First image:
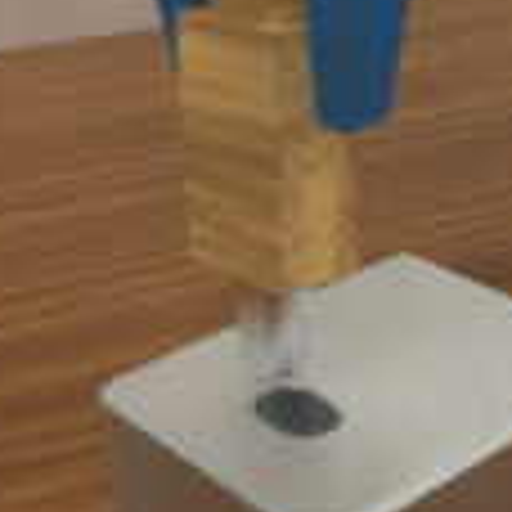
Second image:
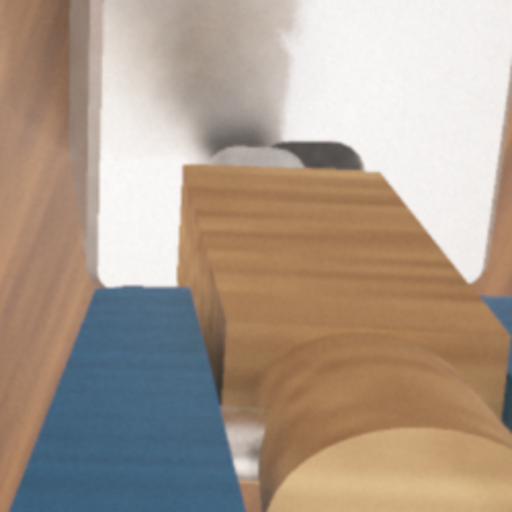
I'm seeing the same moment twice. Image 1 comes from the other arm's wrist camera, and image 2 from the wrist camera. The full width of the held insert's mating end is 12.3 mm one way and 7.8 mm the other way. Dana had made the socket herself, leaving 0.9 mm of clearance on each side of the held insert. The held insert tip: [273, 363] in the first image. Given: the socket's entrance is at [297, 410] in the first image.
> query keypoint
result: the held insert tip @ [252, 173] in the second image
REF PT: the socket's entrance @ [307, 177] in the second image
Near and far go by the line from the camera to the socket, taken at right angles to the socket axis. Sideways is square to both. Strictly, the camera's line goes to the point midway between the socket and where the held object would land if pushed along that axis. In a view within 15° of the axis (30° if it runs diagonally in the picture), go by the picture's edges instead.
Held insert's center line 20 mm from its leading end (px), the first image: [270, 229]
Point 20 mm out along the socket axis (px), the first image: [289, 284]
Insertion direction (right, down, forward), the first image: [0.01, 0.80, 0.60]
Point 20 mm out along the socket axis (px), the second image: [361, 267]
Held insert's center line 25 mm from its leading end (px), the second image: [296, 270]
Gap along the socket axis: 3.5 mm
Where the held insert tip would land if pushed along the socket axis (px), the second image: [246, 160]
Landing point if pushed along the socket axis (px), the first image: [274, 383]
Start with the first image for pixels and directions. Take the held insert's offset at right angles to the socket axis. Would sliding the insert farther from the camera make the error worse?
Yes
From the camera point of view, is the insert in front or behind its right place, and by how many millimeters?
Behind, 7.7 mm
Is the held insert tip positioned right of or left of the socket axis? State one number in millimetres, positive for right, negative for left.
-3.0
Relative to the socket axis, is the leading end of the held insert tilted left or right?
Left
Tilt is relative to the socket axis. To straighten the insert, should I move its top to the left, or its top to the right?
Top to the left
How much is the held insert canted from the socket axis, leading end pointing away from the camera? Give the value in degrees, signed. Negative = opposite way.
-7
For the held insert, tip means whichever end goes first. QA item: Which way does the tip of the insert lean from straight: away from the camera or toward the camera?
The tip leans 7° toward the camera.
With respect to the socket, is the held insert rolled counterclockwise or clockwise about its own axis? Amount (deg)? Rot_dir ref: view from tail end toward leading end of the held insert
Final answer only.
1° clockwise
